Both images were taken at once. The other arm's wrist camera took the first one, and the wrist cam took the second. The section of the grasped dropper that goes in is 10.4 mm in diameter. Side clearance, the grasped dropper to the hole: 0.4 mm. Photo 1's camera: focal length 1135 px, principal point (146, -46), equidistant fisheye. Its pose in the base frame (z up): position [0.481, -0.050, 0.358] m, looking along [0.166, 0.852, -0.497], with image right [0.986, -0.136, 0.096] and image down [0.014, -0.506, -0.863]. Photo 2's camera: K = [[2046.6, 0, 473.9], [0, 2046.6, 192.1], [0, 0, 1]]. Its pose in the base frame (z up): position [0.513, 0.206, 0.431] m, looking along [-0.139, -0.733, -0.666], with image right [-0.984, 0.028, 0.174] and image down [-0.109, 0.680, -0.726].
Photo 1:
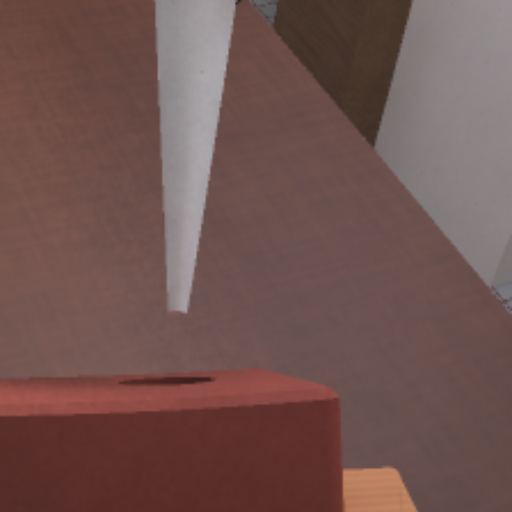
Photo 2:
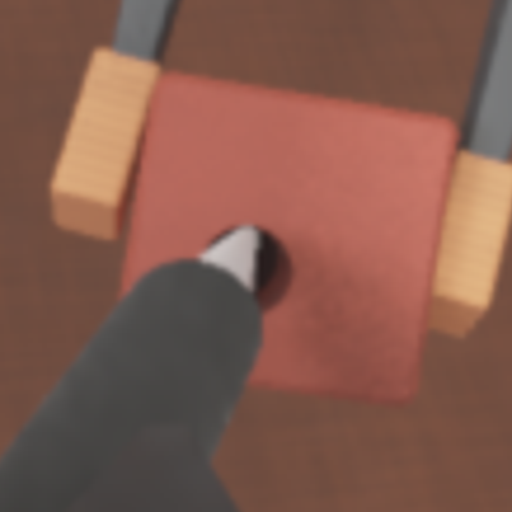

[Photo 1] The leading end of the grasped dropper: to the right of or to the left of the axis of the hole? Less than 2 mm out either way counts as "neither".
neither

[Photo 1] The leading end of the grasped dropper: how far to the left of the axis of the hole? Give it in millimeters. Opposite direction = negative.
-1

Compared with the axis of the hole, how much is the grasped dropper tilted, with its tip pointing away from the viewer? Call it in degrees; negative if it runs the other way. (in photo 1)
-13

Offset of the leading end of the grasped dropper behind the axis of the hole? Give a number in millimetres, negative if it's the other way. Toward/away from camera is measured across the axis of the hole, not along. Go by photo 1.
-4

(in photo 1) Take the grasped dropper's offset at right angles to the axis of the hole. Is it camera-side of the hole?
Yes.
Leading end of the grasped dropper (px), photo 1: (177, 312)
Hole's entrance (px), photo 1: (167, 381)
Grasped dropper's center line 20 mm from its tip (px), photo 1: (187, 146)
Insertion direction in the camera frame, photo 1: [0.04, 0.96, -0.29]
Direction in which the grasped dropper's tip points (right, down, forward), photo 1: [-0.07, 0.86, -0.50]
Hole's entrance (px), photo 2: (246, 271)
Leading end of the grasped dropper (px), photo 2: (247, 235)
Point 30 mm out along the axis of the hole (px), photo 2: (254, 285)
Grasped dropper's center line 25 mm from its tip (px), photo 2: (216, 287)
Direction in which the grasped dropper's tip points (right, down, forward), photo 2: [0.02, -0.20, 0.98]
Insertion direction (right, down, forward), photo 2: [-0.14, -0.01, 0.99]
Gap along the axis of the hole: 8 mm
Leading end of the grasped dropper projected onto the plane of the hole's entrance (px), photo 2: (245, 233)
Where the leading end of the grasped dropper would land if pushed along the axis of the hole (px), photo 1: (180, 383)

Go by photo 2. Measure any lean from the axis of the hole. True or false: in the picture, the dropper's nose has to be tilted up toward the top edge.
False

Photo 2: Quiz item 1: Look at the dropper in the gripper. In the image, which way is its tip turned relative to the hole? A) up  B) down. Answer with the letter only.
A

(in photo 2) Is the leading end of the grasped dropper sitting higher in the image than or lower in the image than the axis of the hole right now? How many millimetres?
5 mm higher

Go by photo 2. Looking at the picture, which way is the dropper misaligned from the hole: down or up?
Up
